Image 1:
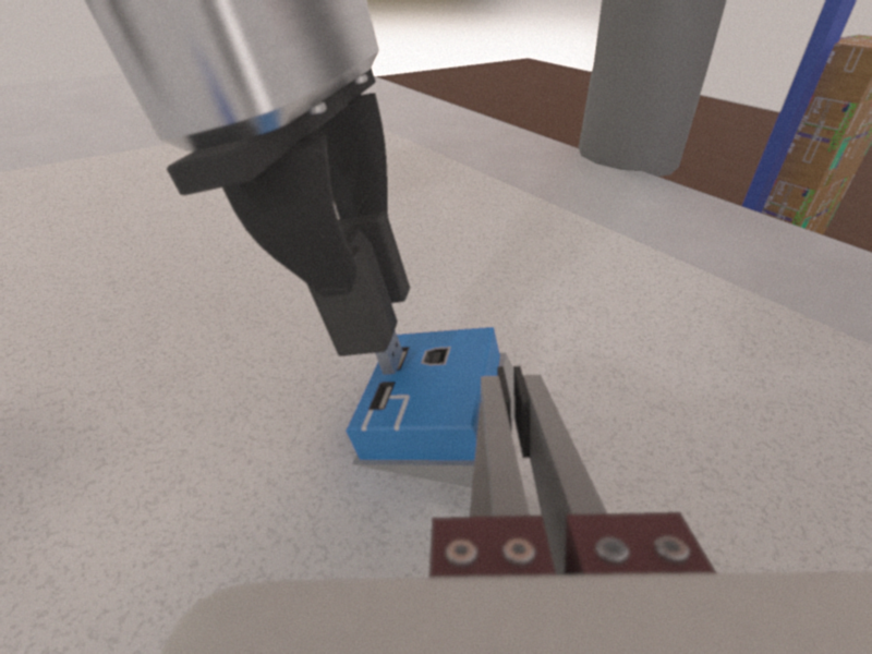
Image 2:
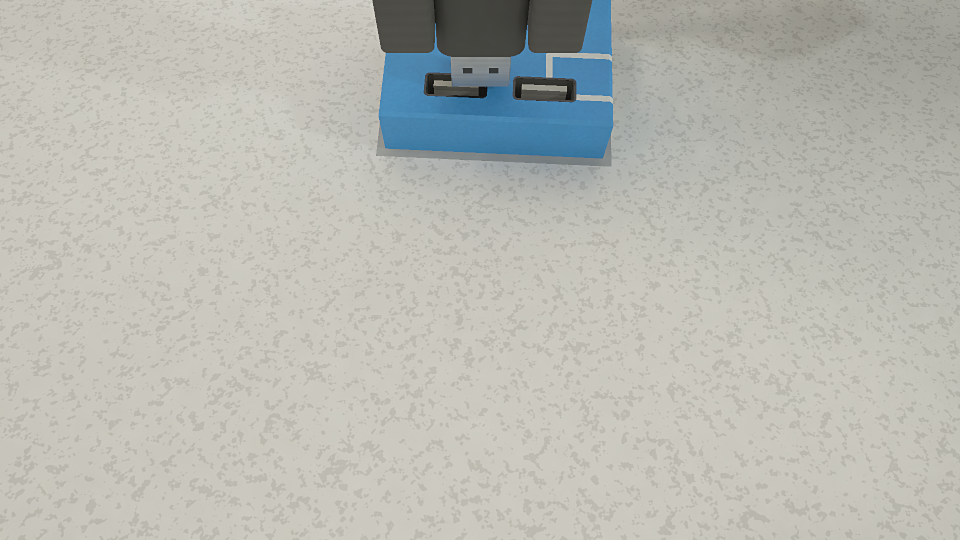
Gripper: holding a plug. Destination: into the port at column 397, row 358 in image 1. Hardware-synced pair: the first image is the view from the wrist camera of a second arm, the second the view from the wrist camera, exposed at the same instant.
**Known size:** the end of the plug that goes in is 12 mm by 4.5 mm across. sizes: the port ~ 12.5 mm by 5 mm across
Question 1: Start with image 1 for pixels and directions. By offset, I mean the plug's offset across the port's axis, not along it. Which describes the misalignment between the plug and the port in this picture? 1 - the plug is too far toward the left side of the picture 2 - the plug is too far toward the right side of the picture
1

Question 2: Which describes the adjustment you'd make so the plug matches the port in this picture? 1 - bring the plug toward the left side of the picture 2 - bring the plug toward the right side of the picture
2

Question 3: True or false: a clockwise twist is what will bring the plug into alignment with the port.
True

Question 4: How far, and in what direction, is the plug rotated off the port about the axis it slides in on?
3.0 degrees counterclockwise

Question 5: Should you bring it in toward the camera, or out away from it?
Out away from it
